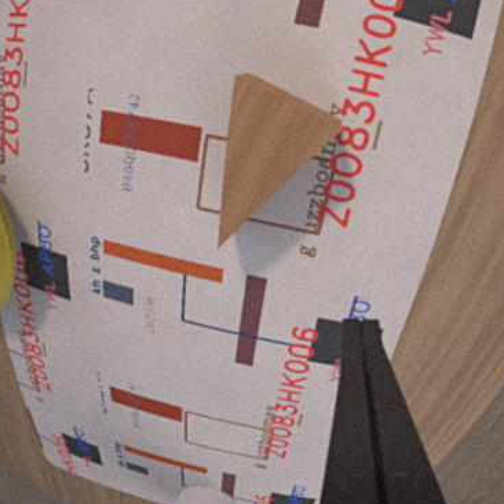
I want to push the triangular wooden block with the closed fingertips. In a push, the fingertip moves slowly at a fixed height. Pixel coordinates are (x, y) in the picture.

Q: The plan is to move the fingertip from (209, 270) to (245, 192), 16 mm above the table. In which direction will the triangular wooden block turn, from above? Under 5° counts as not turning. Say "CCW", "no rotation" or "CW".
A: no rotation
